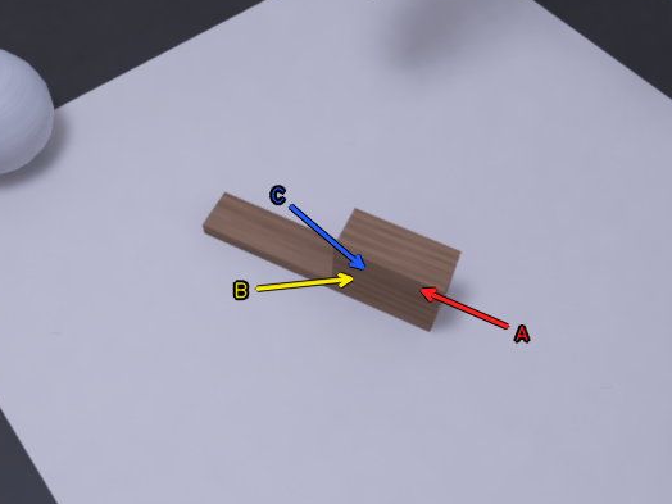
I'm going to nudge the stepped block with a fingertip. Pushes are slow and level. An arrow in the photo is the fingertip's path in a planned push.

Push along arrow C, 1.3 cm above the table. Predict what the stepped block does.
It slides along with almost no turn.
